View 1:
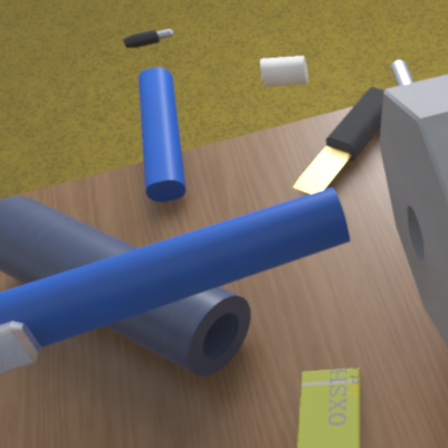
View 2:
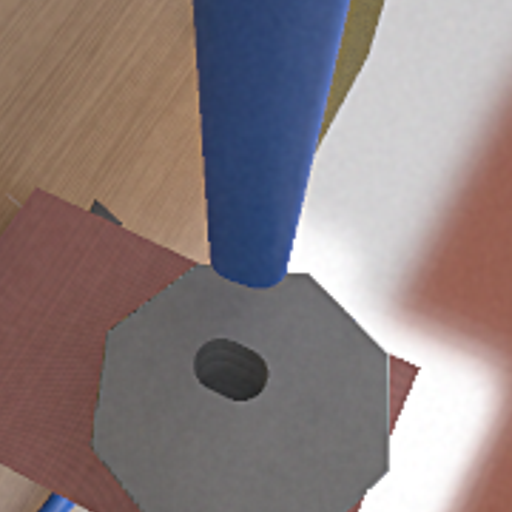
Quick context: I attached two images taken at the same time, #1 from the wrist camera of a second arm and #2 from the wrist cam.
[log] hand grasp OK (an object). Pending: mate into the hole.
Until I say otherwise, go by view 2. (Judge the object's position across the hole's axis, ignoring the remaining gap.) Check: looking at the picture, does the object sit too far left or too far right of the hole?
Too far right
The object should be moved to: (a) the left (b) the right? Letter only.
a
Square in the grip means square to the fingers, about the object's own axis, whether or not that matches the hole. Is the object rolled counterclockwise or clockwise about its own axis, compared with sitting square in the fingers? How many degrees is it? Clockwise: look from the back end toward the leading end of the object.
21° clockwise
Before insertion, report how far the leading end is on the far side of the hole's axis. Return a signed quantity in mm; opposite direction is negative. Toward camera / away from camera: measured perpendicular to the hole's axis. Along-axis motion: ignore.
24.7
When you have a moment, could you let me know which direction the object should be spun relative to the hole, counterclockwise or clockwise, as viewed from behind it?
Clockwise
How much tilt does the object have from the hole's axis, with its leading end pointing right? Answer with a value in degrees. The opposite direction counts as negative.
1
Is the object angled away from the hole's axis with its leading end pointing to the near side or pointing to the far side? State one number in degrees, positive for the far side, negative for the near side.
4
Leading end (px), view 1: [341, 215]
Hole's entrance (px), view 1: [415, 235]
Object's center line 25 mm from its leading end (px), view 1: [272, 237]
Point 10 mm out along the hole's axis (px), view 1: [386, 243]
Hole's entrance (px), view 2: [230, 369]
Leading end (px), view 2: [249, 257]
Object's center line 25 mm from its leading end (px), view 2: [252, 210]
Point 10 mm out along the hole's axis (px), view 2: [232, 357]
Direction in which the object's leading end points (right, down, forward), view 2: [0.00, 0.25, 0.97]
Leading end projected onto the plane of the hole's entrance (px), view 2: [245, 290]
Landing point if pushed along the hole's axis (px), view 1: [394, 200]
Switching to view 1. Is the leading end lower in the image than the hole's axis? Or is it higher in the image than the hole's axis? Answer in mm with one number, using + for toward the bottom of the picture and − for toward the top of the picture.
-13.4
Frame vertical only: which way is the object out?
Toward the top
